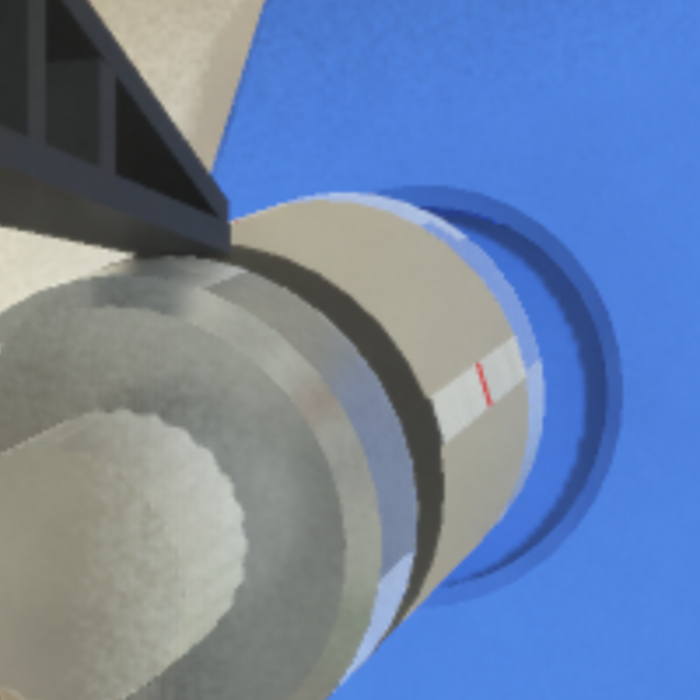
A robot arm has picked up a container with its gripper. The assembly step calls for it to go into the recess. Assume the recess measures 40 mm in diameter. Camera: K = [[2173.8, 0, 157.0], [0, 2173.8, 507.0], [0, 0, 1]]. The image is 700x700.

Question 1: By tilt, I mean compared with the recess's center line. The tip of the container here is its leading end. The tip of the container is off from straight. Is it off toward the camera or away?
away
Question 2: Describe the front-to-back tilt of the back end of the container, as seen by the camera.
Leaning toward the camera
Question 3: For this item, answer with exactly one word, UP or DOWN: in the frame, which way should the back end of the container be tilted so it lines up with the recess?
UP
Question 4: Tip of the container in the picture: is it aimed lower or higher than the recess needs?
higher
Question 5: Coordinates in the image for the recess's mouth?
(411, 396)
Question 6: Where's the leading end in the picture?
(355, 386)
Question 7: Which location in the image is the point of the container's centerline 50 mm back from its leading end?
(154, 516)
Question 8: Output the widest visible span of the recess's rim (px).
385 px
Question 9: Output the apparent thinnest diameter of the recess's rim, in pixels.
366 px
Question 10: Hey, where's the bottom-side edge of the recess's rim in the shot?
(380, 585)
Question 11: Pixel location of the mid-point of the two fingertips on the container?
(190, 507)
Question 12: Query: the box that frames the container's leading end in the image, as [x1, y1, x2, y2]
[193, 212, 527, 555]
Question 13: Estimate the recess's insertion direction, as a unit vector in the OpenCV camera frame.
[0.40, 0.00, 0.92]
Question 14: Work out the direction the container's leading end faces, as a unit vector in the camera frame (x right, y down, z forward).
[0.38, -0.24, 0.89]
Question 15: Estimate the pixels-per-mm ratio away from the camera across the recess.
9.2
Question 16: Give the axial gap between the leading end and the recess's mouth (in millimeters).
20.3 mm
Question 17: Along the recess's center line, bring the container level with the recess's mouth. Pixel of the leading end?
(416, 396)
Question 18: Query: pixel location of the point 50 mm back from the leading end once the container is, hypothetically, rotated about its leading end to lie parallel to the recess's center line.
(141, 352)
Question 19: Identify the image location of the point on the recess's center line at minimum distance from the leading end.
(349, 386)
